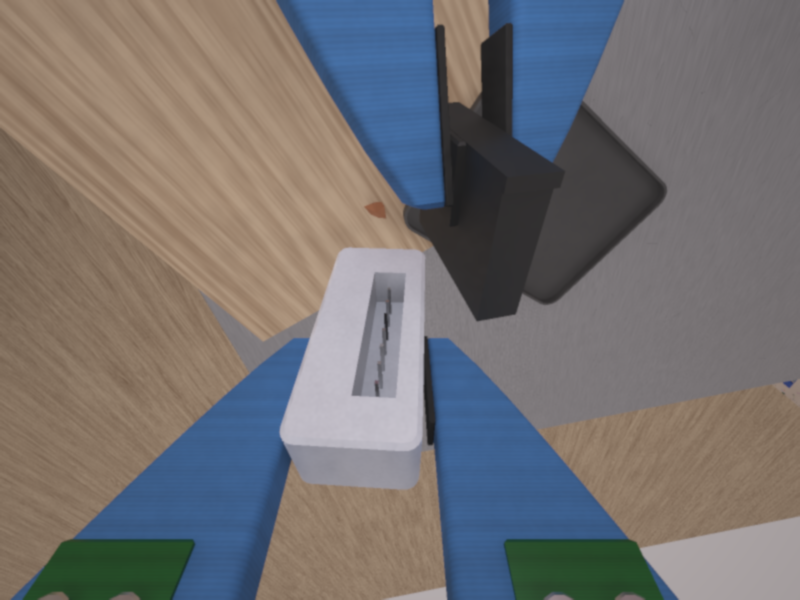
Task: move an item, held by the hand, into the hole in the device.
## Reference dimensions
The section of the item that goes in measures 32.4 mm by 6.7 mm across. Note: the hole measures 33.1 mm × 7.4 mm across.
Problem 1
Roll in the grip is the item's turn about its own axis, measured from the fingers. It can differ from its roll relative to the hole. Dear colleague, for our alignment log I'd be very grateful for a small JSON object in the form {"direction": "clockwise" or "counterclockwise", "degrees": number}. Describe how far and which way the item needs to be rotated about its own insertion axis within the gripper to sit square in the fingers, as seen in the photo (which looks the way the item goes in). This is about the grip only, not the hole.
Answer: {"direction": "counterclockwise", "degrees": 2}

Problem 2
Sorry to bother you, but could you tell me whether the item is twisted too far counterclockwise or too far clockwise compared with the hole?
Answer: Counterclockwise

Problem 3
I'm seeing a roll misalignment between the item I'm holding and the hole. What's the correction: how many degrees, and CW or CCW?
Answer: 17° CW

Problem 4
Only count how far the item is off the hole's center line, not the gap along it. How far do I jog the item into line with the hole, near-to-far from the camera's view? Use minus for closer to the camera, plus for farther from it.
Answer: -7.5 mm

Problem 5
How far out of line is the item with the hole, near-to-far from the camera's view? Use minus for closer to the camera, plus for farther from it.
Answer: +7.5 mm
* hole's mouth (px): (383, 323)
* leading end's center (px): (459, 261)
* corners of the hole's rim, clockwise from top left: (374, 272), (406, 273), (395, 398), (351, 395)
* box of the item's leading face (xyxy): [419, 219, 515, 323]
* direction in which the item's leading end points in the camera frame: [0.00, 0.75, 0.66]
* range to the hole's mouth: 7.0 cm
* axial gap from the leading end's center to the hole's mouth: 10.4 mm
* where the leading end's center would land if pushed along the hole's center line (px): (454, 301)
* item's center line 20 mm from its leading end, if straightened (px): (473, 155)
